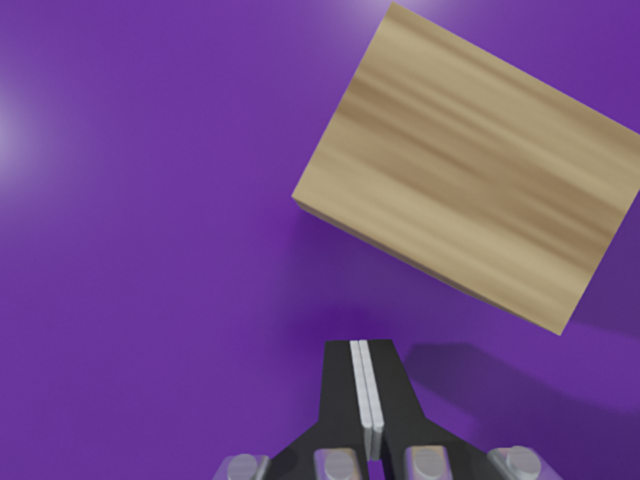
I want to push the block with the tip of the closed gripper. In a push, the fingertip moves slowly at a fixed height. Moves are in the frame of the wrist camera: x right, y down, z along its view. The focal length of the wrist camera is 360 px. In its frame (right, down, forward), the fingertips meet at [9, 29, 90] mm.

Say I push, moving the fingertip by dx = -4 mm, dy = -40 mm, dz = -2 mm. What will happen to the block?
It slides, and turns clockwise by about 25° (seen from above).
